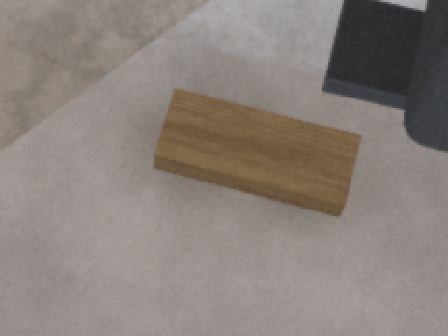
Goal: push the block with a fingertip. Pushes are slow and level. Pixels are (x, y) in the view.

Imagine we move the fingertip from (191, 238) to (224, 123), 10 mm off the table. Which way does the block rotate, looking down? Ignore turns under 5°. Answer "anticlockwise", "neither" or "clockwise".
clockwise
